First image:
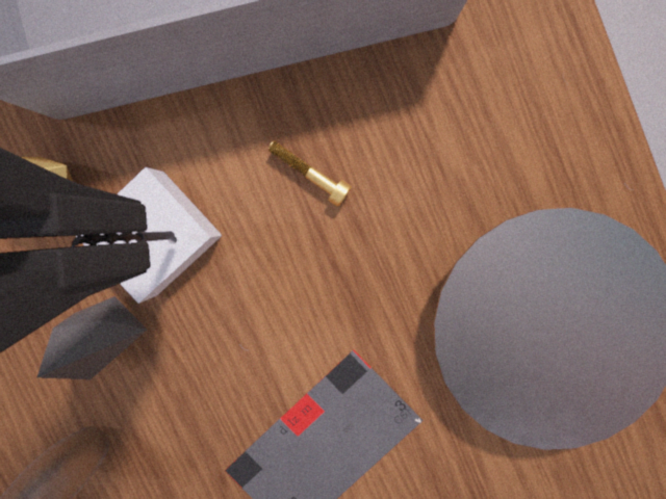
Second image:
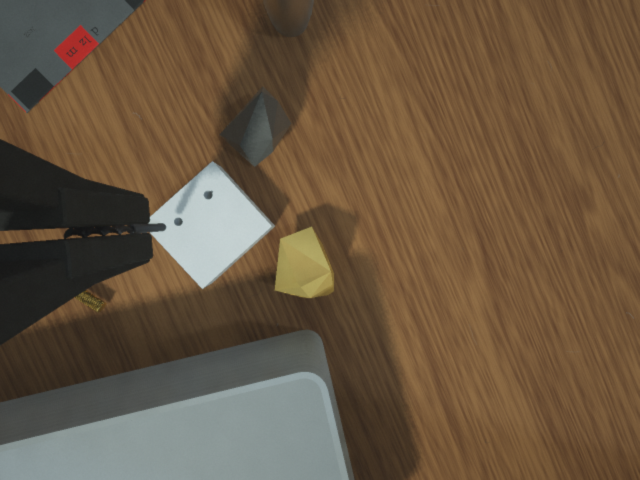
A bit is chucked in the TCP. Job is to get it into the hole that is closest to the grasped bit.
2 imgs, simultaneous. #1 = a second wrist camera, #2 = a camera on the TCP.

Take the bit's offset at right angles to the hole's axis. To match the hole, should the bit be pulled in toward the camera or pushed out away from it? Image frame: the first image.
Pushed out

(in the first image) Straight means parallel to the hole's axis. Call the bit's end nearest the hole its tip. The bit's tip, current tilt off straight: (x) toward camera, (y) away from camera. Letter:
y

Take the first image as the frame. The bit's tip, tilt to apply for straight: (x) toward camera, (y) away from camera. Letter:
x

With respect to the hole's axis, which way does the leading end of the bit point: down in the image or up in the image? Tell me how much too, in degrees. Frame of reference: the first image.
Down, 1°

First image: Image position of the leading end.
[170, 235]

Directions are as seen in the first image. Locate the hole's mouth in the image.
[172, 239]

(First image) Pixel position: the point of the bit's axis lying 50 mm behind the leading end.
[98, 239]

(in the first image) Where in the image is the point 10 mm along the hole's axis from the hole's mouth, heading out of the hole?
[162, 241]

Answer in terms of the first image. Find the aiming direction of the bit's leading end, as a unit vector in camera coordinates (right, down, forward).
[-0.01, -0.04, 1.00]

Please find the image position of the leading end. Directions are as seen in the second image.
[162, 227]

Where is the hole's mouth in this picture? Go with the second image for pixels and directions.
[178, 221]

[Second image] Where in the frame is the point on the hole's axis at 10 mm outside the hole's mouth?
[170, 221]

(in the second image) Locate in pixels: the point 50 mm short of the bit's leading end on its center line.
[90, 231]

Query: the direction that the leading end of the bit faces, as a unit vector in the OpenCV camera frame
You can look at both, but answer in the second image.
[-0.01, -0.04, 1.00]

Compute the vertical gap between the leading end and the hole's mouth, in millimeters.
9 mm

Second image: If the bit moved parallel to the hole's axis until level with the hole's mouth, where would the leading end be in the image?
[170, 227]

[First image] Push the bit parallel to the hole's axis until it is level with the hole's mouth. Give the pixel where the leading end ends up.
[180, 234]

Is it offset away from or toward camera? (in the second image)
Away

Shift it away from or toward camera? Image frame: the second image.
Toward
